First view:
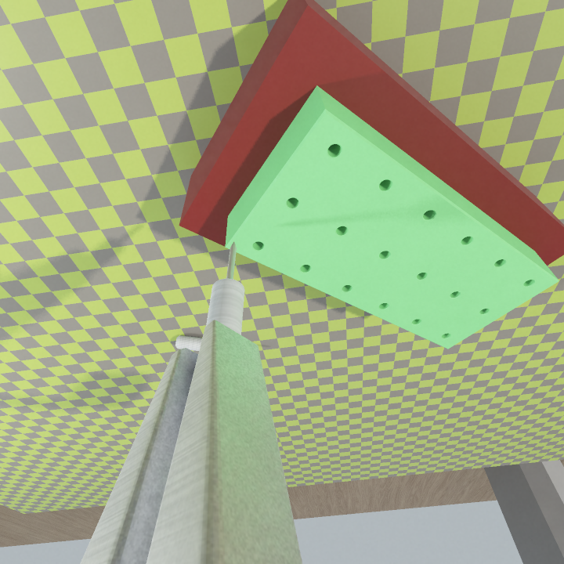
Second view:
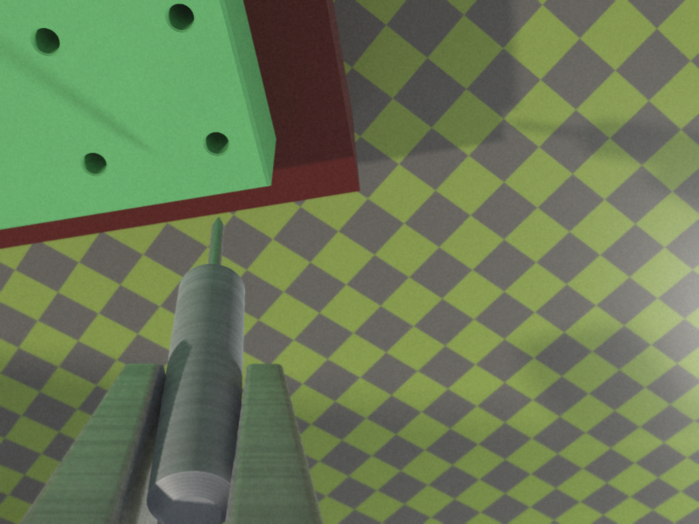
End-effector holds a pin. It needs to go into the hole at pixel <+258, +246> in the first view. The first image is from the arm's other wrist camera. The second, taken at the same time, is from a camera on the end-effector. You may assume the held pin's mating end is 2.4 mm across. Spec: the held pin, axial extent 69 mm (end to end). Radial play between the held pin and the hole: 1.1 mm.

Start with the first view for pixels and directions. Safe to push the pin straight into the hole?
No. Tilt the pin's rear end 2.2 degrees right and 2.8 degrees closer to the camera, pivoting on its leading end. Move the pin 9.6 mm right and 7.7 mm farther from the camera. Then slide it straight in.
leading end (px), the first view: (234, 241)
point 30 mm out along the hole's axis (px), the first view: (258, 300)
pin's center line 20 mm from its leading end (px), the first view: (229, 280)
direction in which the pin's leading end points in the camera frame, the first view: [-0.01, -0.74, 0.67]
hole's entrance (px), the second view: (216, 143)
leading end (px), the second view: (218, 217)
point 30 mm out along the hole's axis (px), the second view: (195, 224)
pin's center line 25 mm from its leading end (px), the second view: (211, 293)
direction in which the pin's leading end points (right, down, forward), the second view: [-0.10, -0.55, 0.83]
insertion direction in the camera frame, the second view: [-0.03, -0.56, 0.83]
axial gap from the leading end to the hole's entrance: 7.1 mm
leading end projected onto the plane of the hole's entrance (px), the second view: (222, 199)
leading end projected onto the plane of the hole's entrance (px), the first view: (234, 230)
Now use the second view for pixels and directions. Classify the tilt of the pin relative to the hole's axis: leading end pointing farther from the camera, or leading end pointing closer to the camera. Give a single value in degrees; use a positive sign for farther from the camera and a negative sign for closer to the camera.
+1.1
